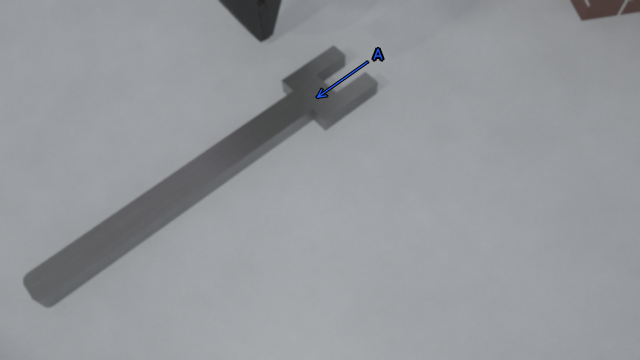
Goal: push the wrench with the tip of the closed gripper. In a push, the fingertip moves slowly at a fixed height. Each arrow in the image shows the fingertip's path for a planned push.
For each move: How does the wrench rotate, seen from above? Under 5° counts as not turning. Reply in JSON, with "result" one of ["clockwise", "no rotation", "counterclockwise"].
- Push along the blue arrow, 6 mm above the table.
{"result": "no rotation"}
